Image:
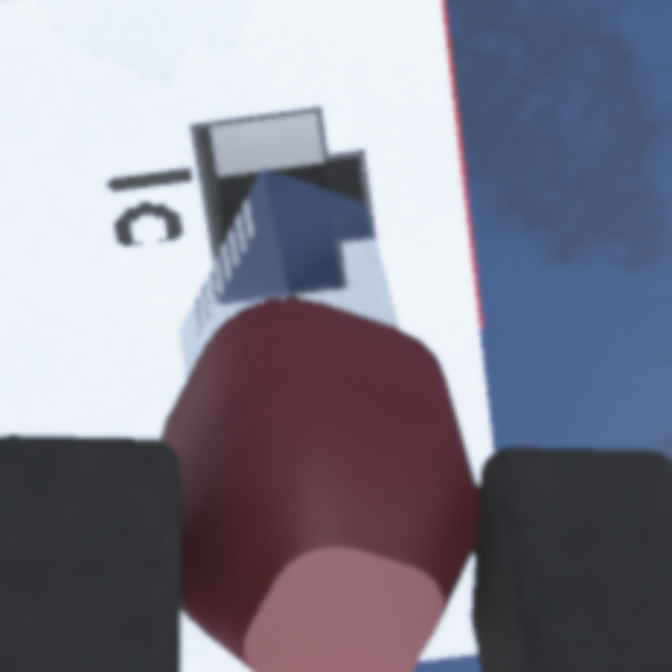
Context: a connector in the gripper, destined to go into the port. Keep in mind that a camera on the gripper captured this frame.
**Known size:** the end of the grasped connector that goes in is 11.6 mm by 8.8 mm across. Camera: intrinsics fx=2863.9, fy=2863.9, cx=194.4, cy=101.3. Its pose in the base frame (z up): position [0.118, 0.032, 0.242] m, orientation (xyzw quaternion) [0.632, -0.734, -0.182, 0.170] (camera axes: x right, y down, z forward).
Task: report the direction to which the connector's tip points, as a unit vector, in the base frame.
[0.00, 0.06, -1.00]

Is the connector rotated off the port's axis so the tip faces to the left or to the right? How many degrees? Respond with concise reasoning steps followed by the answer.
Tip at [271, 265]
30 mm back along its center line: [337, 592]
If it were straight, that would be at [299, 597]
The difference has a component of 37.7 px to the right
At about 20.81 px/mm, that's 37.7 / 20.81 = 1.8 mm
Its back end leans asin(1.8 / 30) = 3° that way, so its tip points to the left
Answer: 3° left

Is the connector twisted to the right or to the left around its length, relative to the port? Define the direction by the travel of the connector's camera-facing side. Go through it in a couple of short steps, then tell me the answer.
Across its tip, its midline runs from [202, 241] to [340, 289]
Matched to the port, that would run from [196, 278] to [347, 252]
So it's rolled about 33° to the right
Answer: right

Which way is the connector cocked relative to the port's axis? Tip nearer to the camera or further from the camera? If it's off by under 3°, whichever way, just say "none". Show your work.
If it were straight, the connector would be seen about 32° from end-on
It's seen about 32° from end-on
Its back end leans 32 - 32 = 0°
Answer: none

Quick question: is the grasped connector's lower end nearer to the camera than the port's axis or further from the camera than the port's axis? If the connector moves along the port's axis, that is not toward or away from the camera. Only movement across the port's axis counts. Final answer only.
nearer

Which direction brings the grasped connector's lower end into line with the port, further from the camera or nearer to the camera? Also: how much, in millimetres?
1.9 mm further
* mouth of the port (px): [269, 207]
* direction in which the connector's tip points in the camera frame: [-0.08, -0.47, 0.88]
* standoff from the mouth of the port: 9.6 mm
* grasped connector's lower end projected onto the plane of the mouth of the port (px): [264, 180]
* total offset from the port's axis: 1.9 mm
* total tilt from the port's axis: 3°
